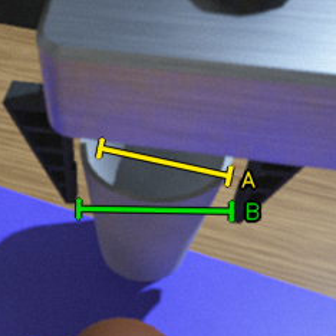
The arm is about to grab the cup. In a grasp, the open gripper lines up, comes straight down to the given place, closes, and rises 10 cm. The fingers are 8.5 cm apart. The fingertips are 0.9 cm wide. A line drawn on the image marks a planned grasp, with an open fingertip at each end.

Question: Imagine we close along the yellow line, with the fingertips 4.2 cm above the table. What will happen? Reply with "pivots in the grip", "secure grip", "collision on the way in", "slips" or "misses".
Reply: slips
